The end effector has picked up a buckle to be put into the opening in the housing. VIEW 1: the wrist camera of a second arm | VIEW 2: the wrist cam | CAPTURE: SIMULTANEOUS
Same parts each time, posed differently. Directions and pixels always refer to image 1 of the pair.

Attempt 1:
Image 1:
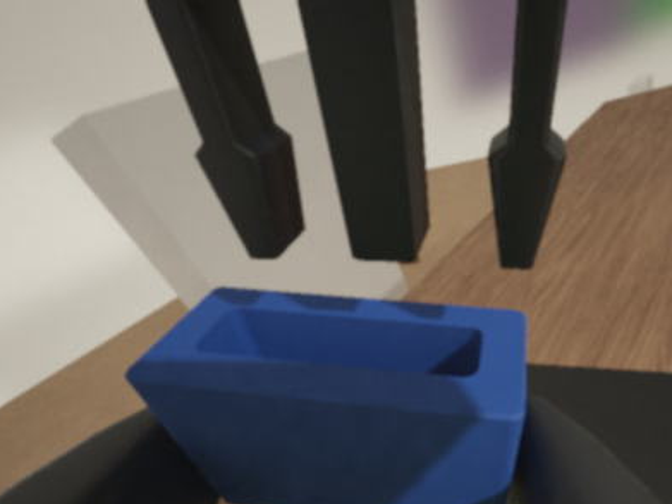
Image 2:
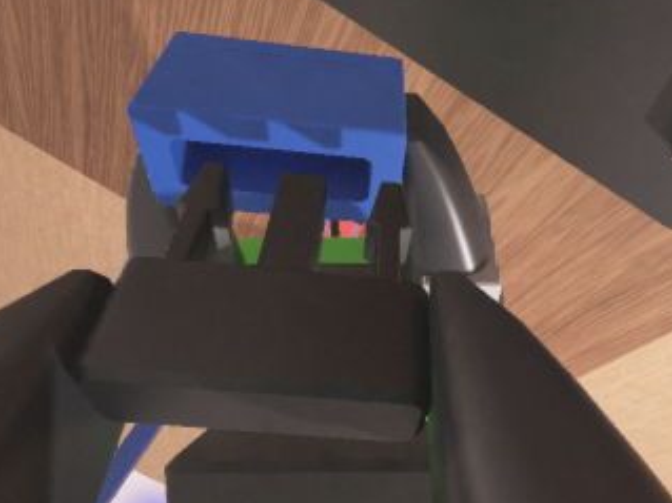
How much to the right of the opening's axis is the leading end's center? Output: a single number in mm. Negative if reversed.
7.0
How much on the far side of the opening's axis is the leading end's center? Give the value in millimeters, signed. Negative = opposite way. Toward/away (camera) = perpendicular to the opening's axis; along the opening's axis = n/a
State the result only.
1.2
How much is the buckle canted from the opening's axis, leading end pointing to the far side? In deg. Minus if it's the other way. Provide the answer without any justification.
-0.7
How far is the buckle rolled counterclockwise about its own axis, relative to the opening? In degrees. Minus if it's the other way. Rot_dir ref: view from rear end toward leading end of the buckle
0.3
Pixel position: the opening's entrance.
(342, 339)

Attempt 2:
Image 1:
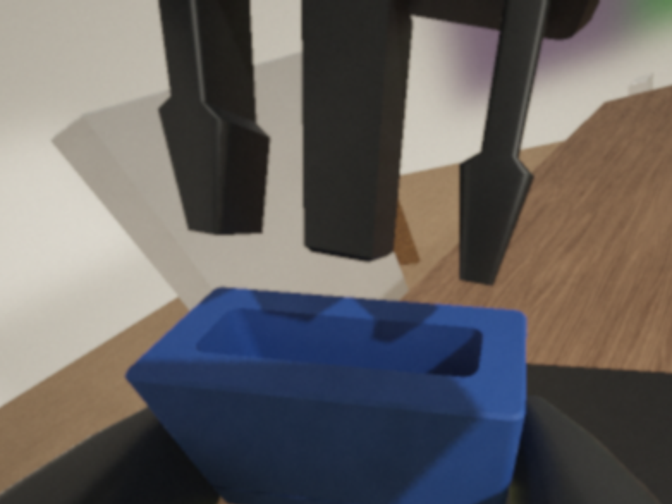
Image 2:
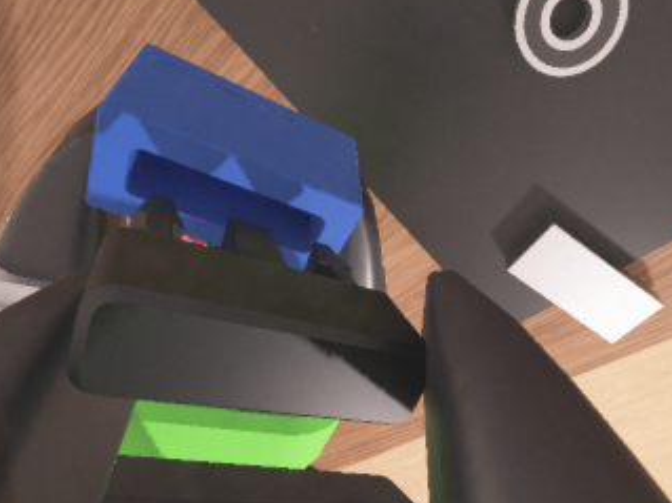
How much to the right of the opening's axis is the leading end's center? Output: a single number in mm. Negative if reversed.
2.8
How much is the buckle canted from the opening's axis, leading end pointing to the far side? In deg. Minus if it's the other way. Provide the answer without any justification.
-16.8
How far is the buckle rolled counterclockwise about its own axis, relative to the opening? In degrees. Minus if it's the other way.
0.3
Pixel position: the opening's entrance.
(342, 339)
